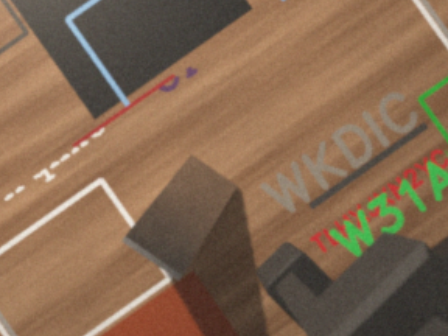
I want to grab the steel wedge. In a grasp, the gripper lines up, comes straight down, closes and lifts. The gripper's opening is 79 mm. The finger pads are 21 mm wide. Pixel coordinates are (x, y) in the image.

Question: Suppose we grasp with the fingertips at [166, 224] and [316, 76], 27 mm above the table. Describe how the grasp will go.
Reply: A finger hits the steel wedge on the way in.
